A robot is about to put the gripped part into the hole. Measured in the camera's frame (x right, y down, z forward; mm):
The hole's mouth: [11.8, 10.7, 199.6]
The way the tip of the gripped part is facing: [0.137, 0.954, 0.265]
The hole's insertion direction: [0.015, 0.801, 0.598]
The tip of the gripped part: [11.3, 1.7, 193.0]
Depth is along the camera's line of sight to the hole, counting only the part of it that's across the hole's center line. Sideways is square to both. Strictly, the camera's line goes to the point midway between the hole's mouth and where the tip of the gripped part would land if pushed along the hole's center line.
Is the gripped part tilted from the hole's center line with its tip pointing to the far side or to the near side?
near side
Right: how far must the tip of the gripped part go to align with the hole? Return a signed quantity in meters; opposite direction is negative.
0.000
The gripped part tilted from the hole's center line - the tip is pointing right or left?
right
